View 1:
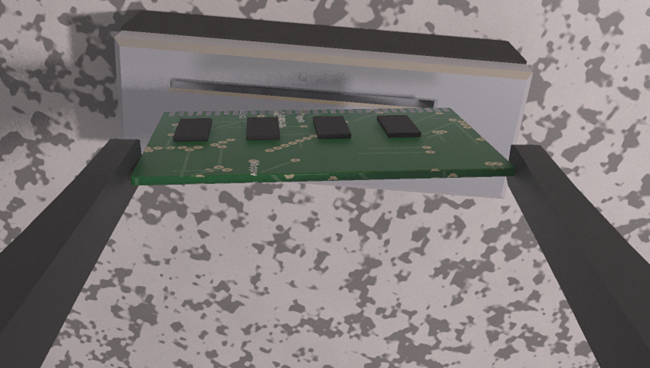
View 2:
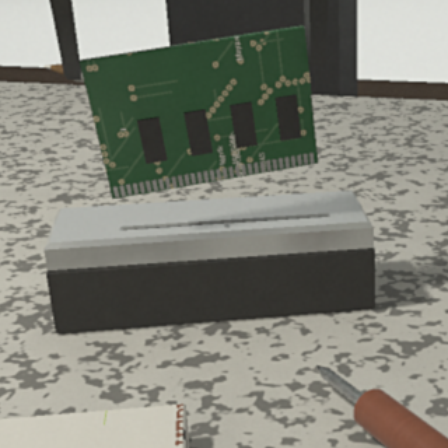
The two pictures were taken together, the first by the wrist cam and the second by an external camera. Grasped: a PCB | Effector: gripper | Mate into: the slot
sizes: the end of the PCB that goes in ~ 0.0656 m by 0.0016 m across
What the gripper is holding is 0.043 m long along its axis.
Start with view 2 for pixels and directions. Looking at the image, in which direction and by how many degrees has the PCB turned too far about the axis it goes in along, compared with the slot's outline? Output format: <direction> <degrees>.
counterclockwise 4
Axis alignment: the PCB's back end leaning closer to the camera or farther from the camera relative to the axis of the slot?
Closer
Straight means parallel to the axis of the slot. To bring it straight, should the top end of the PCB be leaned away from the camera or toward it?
Lean it 7 degrees away from the camera.
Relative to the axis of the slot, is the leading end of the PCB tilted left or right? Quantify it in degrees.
5° right
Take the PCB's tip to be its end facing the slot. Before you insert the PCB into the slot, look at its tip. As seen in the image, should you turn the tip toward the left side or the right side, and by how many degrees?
The left side, 5 degrees
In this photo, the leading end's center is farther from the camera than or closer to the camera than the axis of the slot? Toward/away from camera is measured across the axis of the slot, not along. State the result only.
Closer
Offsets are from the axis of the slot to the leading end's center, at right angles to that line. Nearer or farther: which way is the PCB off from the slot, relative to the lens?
Nearer
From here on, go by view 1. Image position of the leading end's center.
x=309, y=112
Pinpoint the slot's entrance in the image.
x=302, y=95
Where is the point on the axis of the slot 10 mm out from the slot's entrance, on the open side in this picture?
x=301, y=109
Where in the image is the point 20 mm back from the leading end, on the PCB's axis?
x=316, y=137
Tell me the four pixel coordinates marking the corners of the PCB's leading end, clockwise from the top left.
x=169, y=111, x=444, y=107, x=444, y=114, x=170, y=118
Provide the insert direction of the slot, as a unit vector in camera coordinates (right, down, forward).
[0.01, -0.45, 0.90]
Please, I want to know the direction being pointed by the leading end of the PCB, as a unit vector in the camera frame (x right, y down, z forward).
[-0.09, -0.35, 0.93]
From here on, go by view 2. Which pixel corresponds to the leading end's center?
x=216, y=180
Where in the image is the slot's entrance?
x=226, y=221
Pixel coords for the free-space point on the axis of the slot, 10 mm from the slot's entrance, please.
x=224, y=191
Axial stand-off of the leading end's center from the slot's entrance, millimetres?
14 mm
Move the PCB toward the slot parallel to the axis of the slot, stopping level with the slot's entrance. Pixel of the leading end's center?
x=220, y=222
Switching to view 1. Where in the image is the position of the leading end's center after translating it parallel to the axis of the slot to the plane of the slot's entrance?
x=311, y=92
